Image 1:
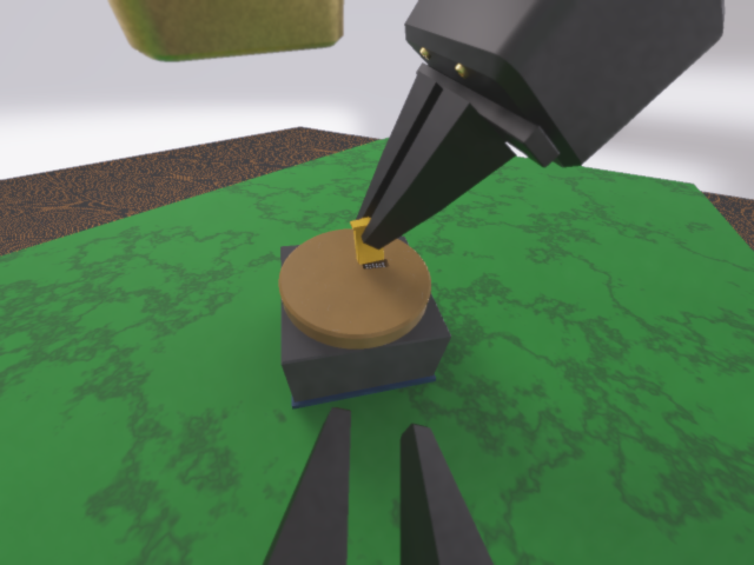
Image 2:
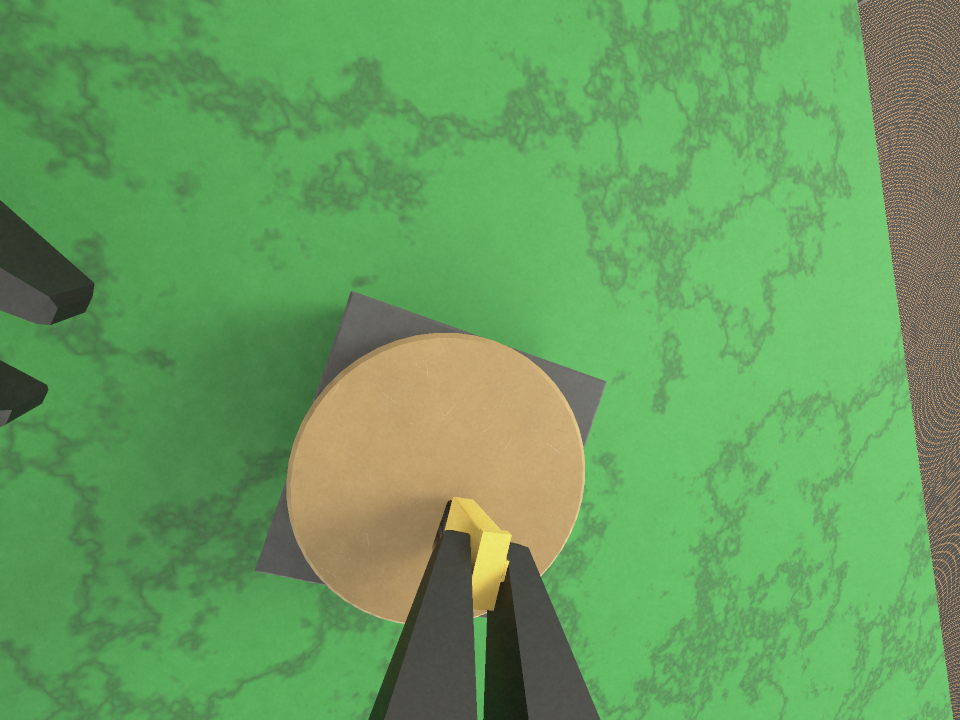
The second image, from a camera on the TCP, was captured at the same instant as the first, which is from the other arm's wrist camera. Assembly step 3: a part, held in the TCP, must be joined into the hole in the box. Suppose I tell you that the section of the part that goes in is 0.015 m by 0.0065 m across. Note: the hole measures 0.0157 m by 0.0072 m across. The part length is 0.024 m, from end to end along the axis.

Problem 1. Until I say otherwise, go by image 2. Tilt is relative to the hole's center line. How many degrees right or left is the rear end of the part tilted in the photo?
10° right.
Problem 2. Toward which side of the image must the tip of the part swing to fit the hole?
Right
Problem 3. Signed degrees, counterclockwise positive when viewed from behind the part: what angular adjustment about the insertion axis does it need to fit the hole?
-3
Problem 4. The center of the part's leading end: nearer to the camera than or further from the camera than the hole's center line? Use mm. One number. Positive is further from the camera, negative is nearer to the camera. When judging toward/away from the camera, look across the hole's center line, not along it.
-2.6
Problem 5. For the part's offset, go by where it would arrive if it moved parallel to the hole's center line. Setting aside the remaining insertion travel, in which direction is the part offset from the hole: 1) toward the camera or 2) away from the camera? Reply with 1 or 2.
1
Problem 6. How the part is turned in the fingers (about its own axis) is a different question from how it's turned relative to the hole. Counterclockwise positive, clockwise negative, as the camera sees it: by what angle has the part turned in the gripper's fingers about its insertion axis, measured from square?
2°
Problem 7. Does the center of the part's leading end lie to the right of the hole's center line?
yes
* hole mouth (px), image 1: (375, 263)
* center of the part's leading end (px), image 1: (370, 259)
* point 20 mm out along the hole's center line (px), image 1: (377, 236)
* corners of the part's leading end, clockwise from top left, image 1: (356, 258), (381, 253), (384, 259), (359, 265)
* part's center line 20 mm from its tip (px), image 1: (367, 228)
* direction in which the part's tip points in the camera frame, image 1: [0.05, 0.76, 0.64]
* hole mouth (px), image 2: (451, 528)
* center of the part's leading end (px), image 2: (456, 524)
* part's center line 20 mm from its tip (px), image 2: (481, 561)
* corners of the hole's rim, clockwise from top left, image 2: (448, 499), (471, 505), (454, 556), (430, 551)
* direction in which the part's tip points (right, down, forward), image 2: [-0.34, -0.01, 0.94]
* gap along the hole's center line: 4.0 mm
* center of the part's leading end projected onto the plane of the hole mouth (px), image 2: (455, 518)
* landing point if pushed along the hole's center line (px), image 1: (370, 264)
